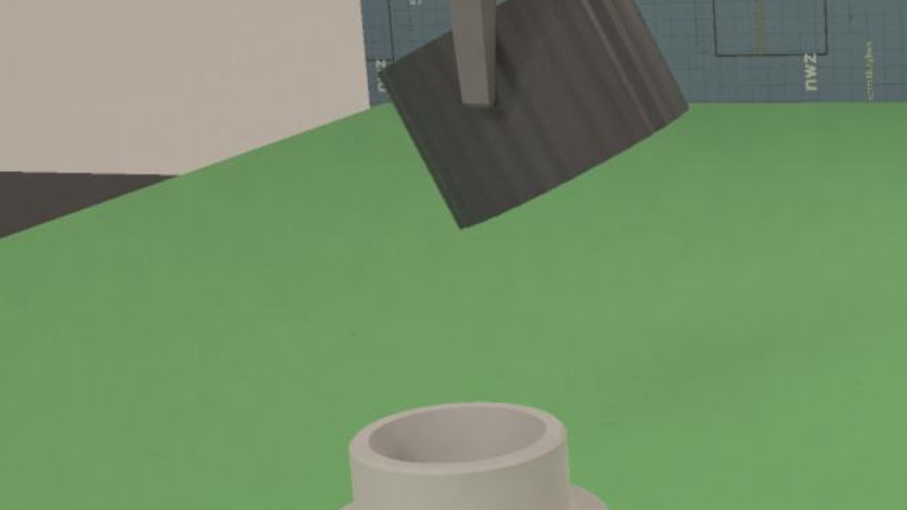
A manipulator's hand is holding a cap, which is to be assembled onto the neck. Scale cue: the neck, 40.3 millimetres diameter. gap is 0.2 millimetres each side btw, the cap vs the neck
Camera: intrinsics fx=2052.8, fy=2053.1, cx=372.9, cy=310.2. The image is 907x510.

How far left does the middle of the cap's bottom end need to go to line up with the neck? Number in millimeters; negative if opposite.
24.2
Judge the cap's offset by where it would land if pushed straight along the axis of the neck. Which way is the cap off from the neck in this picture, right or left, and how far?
Right, 24.2 mm
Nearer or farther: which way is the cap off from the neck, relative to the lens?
Nearer
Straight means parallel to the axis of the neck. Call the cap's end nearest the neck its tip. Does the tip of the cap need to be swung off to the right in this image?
No.
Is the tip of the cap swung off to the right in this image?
Yes.
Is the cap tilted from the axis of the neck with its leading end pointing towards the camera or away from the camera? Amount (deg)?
towards, 8°
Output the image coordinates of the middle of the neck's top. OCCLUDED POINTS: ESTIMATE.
(456, 434)
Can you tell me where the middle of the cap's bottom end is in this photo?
(573, 168)
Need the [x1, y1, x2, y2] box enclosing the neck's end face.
[353, 402, 561, 468]
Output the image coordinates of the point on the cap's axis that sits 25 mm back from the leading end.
(506, 40)
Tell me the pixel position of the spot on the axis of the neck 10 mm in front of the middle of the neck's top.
(452, 382)
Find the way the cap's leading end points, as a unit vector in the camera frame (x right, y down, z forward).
[0.47, 0.88, 0.08]
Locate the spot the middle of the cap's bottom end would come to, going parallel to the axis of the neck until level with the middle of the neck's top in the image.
(591, 440)
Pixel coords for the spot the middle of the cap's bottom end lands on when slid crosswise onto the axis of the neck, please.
(434, 169)
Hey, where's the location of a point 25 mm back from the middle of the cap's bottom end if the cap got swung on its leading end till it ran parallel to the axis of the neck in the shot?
(563, 24)
